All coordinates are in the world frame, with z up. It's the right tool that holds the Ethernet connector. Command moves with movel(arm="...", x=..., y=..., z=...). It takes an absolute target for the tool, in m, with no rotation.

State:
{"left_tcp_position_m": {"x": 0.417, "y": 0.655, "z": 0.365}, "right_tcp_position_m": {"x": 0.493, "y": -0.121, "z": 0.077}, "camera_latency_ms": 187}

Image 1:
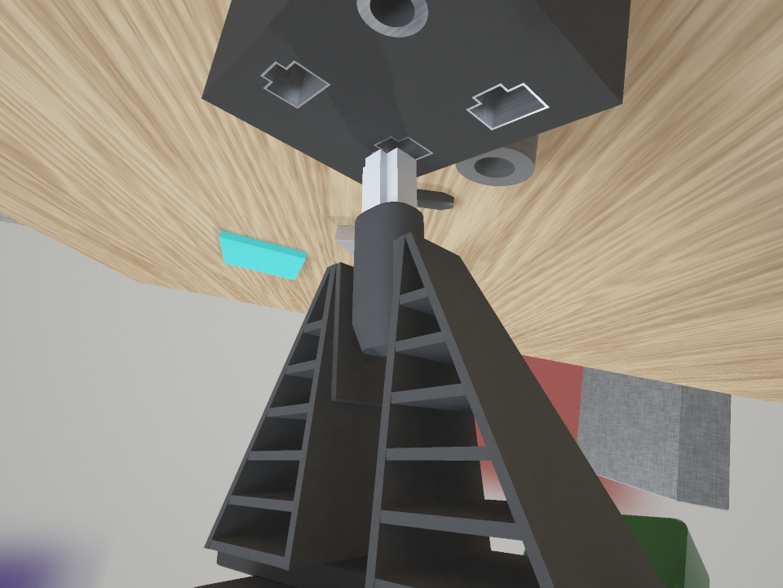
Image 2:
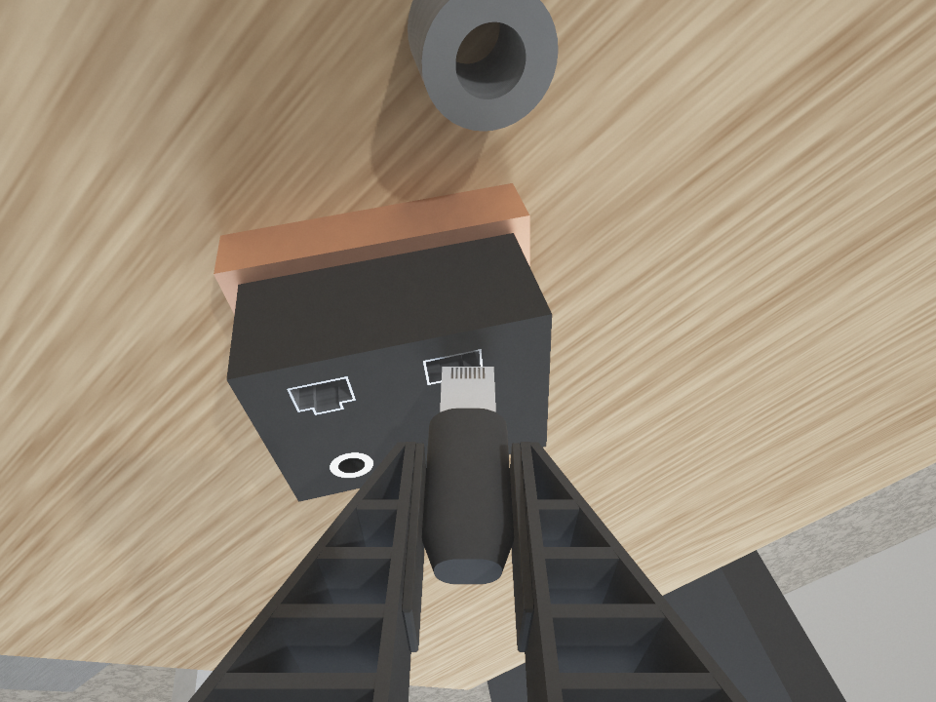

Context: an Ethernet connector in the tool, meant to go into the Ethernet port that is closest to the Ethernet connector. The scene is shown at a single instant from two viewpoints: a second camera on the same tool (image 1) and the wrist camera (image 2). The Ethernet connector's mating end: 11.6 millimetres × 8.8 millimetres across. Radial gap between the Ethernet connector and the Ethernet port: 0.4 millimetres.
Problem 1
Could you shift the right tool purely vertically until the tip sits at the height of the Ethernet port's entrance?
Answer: movel(arm="right", x=0.493, y=-0.121, z=0.075)
